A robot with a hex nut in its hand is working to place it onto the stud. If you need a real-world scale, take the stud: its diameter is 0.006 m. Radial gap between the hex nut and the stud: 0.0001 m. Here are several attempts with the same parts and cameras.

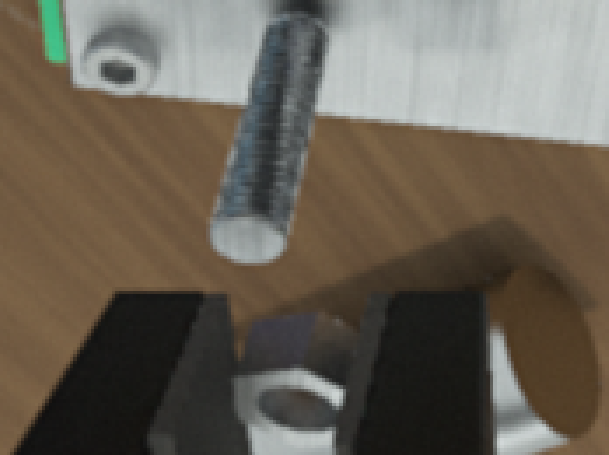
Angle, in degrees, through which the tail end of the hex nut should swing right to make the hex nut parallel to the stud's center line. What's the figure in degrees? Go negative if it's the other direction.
5.5
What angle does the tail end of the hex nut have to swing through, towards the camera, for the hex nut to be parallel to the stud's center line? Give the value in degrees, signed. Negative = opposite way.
1.9
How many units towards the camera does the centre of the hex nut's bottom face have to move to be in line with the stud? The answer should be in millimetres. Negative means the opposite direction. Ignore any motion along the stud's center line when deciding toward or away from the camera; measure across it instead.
1.9
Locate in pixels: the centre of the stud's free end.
[247, 241]
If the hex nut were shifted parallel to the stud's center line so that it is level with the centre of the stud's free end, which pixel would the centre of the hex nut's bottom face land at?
[332, 271]
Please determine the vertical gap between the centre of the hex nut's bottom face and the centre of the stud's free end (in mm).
7.2

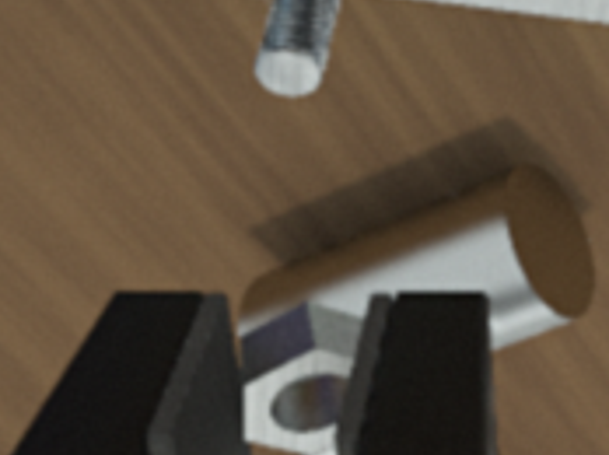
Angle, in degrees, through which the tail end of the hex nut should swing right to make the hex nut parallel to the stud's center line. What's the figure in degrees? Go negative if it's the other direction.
-15.5
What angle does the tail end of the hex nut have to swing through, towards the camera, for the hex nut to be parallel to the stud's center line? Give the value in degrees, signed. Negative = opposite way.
-12.0
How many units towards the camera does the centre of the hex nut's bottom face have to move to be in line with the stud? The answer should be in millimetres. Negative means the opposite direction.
0.4
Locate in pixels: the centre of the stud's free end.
[287, 74]
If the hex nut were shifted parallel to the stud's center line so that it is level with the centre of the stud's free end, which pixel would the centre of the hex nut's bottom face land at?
[357, 91]
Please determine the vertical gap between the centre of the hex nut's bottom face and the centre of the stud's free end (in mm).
27.3

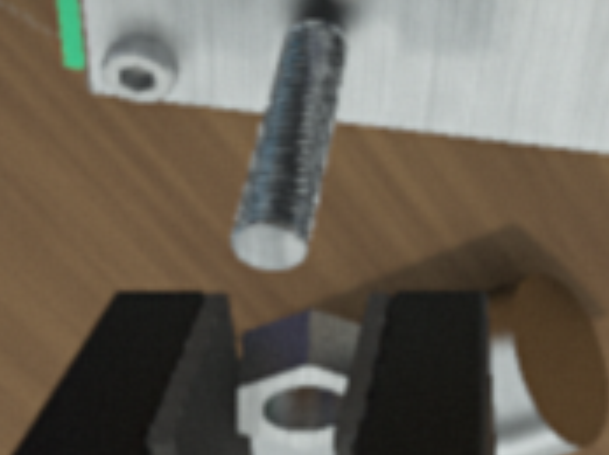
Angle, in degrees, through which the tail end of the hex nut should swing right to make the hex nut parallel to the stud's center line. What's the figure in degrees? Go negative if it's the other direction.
-7.3
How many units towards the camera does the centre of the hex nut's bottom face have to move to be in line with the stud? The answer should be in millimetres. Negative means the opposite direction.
1.9
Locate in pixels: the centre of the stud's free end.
[268, 248]
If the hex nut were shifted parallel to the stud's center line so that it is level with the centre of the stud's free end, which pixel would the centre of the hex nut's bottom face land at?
[324, 272]
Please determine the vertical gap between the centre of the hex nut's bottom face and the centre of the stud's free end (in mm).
7.1

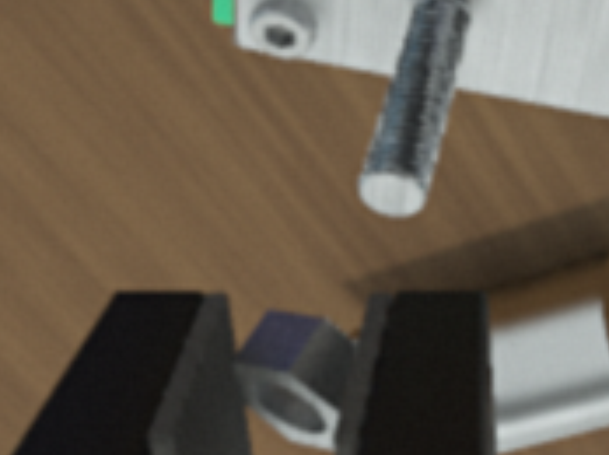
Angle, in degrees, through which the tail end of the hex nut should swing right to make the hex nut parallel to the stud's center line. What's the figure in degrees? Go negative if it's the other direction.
16.2
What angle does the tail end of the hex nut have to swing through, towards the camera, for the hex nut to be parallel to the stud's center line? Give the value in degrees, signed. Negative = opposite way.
7.5
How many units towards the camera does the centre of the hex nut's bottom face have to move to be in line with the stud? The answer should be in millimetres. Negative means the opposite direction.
-3.6
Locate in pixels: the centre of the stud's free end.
[391, 195]
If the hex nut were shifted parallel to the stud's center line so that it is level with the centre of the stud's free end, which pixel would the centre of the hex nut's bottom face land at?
[381, 166]
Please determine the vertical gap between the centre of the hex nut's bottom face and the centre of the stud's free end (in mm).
18.2

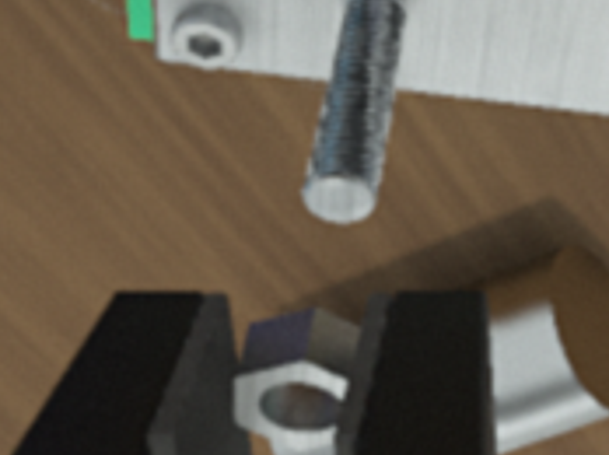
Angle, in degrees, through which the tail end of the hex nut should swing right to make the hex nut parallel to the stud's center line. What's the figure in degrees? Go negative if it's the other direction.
0.7
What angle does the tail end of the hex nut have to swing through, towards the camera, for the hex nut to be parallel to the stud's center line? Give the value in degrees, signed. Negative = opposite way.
-2.5
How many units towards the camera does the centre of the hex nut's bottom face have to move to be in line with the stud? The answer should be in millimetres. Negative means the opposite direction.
1.1
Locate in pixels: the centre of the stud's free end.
[338, 200]
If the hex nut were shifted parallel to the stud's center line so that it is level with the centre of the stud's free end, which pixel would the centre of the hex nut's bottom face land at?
[341, 209]
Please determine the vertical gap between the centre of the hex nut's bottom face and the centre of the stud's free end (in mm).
13.5

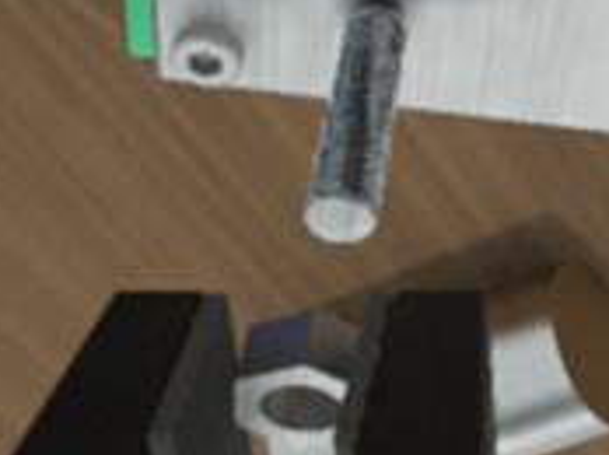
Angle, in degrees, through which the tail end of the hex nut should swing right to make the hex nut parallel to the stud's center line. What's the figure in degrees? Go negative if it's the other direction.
0.0
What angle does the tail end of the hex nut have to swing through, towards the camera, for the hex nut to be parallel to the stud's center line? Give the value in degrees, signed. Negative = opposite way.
0.0
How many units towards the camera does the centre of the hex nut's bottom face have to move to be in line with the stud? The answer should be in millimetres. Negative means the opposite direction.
0.0
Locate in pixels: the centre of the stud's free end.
[339, 220]
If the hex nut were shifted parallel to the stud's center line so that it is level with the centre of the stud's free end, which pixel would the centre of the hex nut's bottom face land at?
[339, 220]
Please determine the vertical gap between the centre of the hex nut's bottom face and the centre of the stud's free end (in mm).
12.3

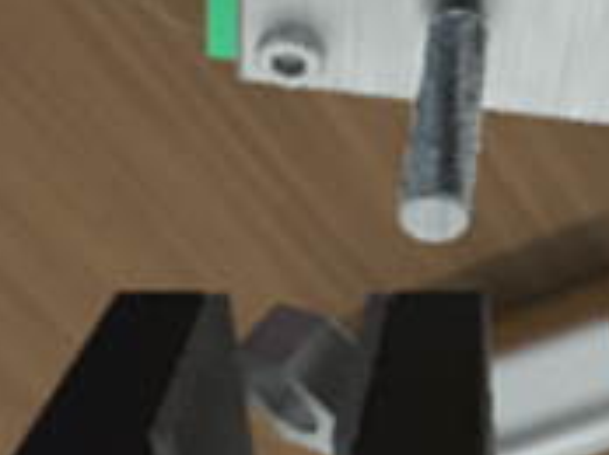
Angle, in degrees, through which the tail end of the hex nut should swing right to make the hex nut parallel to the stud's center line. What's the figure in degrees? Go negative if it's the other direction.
30.5
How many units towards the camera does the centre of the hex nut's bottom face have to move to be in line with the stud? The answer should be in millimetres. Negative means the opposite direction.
-0.1
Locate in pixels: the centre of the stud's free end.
[433, 220]
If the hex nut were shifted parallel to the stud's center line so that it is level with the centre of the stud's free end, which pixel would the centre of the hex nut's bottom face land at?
[357, 209]
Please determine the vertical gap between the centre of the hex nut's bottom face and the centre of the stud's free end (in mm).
13.9
